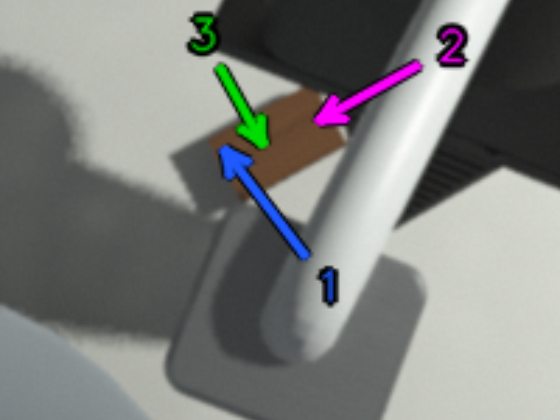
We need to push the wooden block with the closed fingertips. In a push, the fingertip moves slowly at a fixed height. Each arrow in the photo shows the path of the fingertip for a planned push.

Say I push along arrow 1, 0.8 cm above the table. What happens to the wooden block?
It slides, and turns clockwise by about 55° (seen from above).
